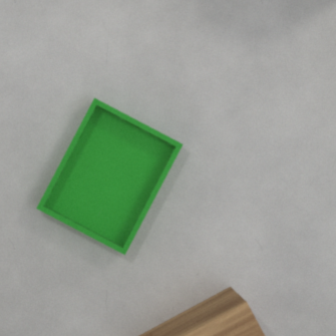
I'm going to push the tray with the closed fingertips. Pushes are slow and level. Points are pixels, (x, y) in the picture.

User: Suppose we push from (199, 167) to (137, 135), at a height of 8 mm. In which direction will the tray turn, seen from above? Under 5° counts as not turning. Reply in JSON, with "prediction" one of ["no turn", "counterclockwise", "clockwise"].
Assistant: {"prediction": "counterclockwise"}
